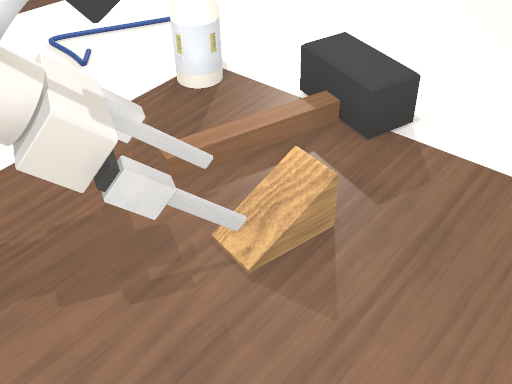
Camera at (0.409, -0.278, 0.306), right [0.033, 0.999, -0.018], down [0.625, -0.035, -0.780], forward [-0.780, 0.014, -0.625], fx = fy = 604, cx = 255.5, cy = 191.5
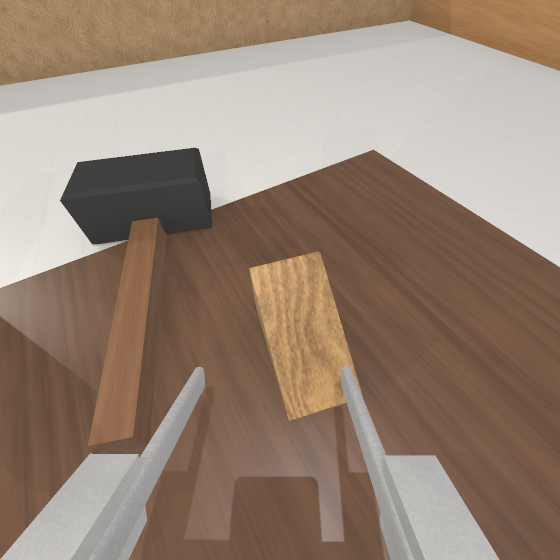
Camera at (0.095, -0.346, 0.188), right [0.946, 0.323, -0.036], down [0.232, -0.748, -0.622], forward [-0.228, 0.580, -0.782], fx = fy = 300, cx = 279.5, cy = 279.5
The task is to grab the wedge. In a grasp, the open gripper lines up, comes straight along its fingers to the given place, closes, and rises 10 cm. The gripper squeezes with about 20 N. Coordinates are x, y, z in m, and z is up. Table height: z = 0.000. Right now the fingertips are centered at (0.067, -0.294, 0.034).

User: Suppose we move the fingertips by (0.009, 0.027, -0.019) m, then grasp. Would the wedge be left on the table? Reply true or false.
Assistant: false

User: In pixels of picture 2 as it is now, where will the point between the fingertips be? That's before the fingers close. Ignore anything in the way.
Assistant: (302, 351)

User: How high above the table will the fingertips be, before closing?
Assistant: 0.015 m

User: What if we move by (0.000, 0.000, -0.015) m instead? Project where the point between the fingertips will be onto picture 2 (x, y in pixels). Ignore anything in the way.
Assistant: (274, 386)

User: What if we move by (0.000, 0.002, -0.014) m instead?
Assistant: (275, 382)

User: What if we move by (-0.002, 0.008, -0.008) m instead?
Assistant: (275, 367)
